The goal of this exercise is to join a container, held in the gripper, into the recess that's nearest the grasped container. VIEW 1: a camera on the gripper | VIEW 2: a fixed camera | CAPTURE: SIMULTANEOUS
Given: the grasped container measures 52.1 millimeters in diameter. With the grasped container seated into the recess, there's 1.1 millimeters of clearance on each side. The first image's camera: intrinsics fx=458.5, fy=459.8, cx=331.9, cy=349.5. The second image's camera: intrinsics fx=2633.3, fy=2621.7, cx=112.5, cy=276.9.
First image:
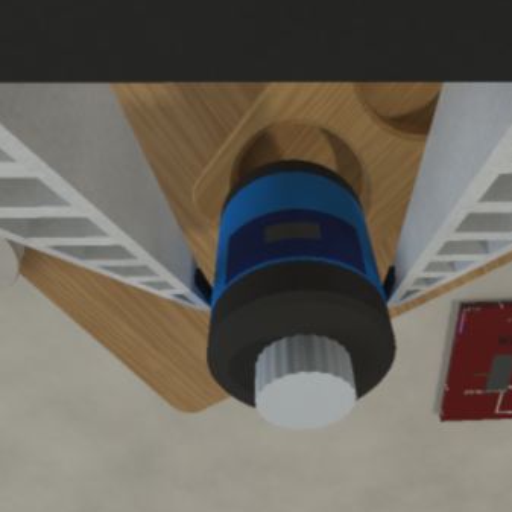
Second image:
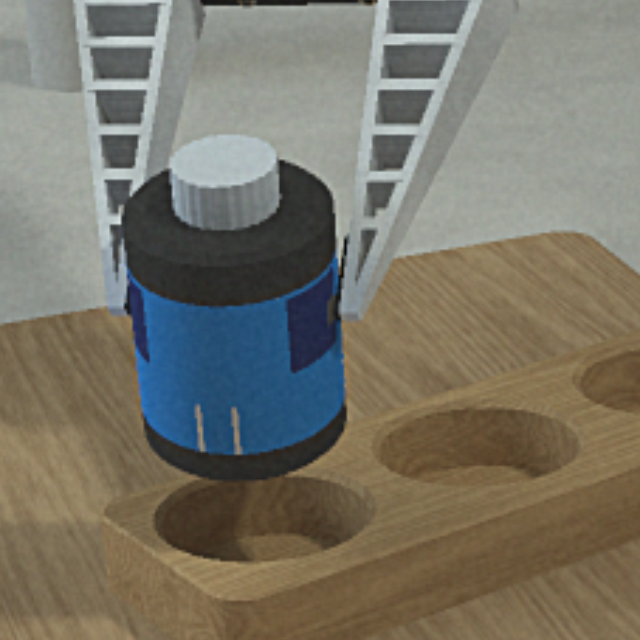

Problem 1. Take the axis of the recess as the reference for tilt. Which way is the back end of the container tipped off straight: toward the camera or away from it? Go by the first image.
The back end is tipped away from the camera.

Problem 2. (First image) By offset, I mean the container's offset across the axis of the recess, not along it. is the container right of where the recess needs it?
no

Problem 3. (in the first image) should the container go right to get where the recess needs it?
yes

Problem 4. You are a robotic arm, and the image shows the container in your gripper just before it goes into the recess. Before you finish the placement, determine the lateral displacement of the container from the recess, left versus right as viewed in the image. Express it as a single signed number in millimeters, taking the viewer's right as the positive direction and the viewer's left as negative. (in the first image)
-2 mm

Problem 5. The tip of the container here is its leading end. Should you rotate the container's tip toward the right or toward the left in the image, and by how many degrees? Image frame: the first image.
Toward the right, 4.6°

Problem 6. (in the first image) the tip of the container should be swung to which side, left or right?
right

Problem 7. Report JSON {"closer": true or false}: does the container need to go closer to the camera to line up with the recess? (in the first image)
{"closer": true}

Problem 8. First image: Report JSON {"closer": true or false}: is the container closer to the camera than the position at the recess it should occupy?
{"closer": false}

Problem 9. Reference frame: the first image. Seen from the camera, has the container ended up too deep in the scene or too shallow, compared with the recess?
Too deep
